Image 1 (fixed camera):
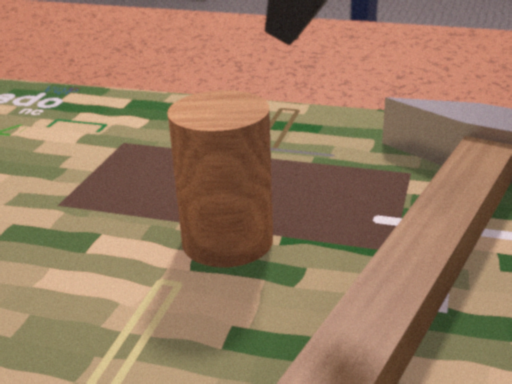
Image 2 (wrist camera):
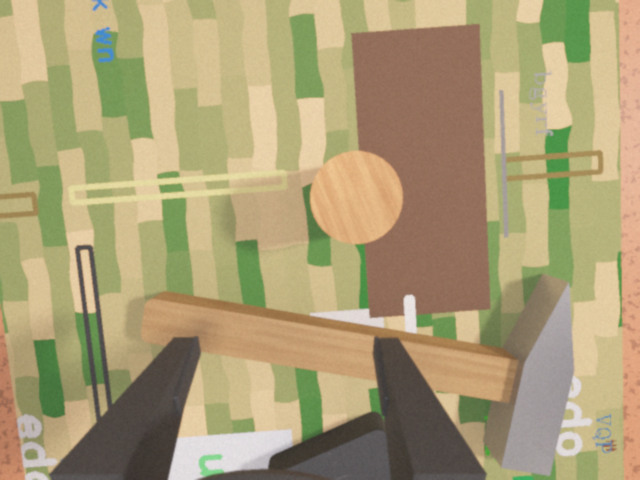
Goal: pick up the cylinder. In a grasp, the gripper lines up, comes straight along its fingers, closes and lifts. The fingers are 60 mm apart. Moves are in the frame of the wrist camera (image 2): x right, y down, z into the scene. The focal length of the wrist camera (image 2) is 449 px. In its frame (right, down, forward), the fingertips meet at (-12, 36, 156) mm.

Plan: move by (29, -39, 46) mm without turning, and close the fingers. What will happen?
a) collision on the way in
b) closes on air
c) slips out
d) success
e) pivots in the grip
b

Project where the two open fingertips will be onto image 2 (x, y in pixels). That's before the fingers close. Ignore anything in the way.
(292, 232) and (425, 233)

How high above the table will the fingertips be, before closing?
70 mm

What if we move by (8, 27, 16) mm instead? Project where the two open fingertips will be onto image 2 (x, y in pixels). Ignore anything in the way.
(231, 404) and (388, 404)

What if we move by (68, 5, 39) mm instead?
(380, 335) and (518, 336)

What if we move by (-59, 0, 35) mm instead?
(84, 324) and (225, 325)

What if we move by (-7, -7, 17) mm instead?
(193, 315) and (349, 315)
